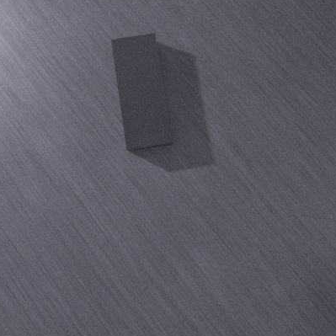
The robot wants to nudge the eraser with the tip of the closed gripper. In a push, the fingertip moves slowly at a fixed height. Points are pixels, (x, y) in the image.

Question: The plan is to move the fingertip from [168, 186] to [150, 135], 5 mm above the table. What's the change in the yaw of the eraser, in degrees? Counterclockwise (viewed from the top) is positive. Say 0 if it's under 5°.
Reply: 0
